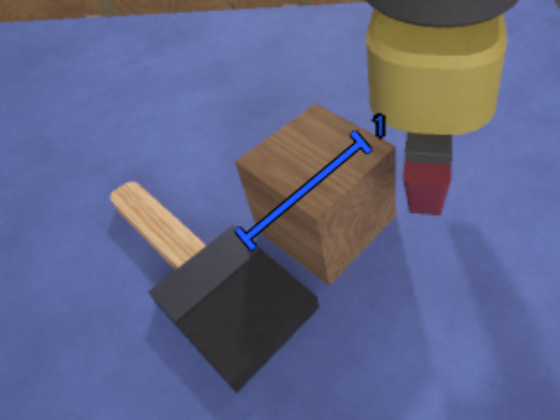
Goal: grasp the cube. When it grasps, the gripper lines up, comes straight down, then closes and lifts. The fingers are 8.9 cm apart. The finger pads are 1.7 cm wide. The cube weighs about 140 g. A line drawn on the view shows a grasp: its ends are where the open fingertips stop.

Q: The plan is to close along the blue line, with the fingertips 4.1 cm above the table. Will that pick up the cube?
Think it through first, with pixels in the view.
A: Open fingertips: (245, 238) and (361, 142)
Way in: clear.
The fingers overlap it by 2.0 cm from their tips.
Width at the pads: 6.1 cm
Once gripped, the pads press on it head-on.
Weight: about 140 g
Center of mass: (322, 190), 0.2 cm horizontally from the middle of where it's gripped
The pads can hold that.
Answer: Yes
